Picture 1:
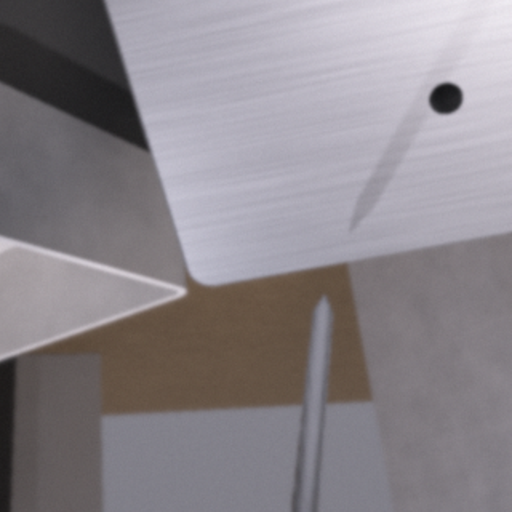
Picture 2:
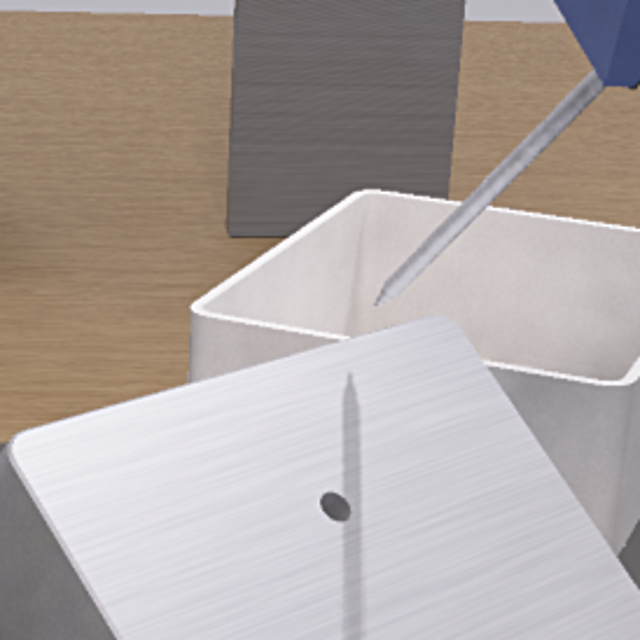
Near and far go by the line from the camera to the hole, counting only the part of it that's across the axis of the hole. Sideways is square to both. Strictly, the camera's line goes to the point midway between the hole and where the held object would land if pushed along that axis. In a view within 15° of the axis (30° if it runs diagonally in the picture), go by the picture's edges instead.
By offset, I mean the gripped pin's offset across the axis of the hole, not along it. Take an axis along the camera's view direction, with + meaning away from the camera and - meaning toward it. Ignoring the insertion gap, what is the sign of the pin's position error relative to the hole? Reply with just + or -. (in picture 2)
+
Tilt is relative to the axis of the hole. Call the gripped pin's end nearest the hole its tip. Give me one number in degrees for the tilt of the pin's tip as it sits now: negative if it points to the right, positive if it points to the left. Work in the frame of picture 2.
+4°
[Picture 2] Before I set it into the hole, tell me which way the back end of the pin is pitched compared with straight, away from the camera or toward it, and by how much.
Away from the camera by 6°
